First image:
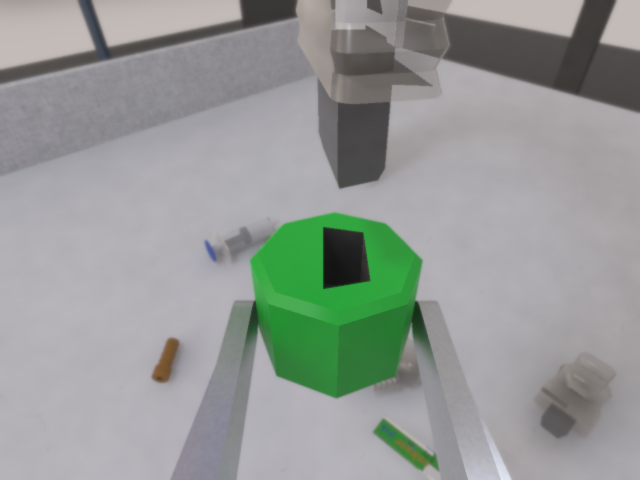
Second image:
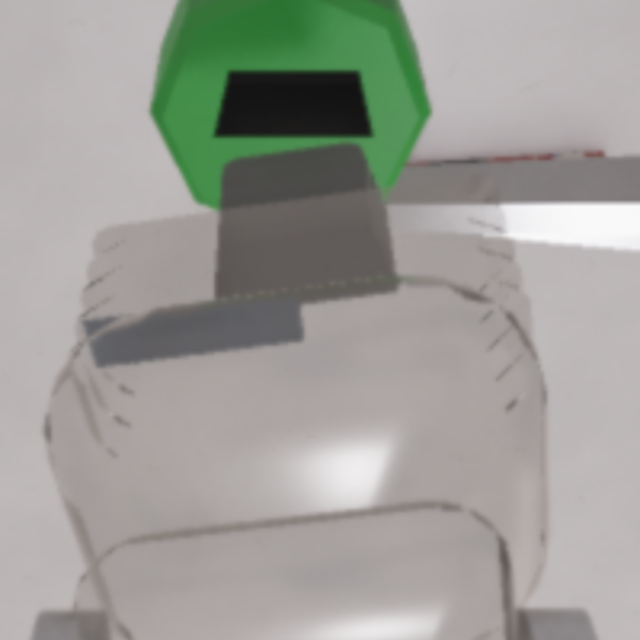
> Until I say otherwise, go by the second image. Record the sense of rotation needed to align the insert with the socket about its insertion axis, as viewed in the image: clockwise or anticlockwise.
clockwise
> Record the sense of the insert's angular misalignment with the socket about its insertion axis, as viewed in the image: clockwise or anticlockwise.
anticlockwise
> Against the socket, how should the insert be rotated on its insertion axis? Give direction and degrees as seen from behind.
Clockwise 9°
